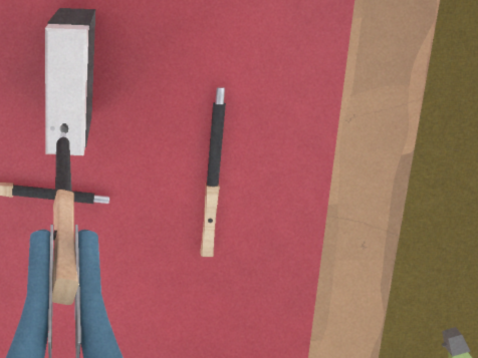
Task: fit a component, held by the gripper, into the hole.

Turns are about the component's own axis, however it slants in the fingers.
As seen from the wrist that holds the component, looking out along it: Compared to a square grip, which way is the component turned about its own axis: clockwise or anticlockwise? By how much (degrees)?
Clockwise, 13°
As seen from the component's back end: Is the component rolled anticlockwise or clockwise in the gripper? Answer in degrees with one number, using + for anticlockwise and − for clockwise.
-13
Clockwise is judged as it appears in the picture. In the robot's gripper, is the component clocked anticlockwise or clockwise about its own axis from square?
Clockwise
